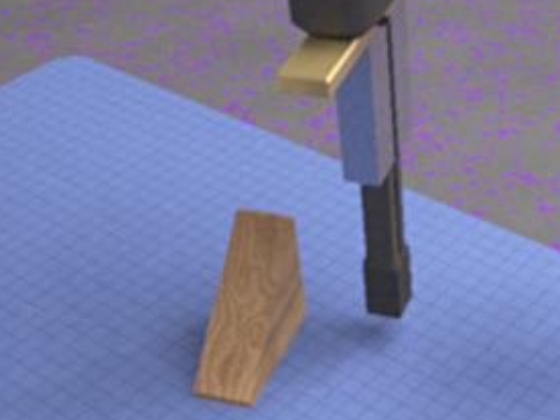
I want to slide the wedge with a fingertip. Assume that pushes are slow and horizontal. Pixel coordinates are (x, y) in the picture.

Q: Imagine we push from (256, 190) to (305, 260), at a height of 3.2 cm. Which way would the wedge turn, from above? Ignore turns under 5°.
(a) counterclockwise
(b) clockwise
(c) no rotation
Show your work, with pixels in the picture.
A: In the picture, it goes mostly down.
The center of mass is at (255, 307). Projected to the push's height, it's at (250, 275).
The push's line passes right of the center of mass.
Pushing down, right of the center of mass, turns it clockwise.
Answer: b
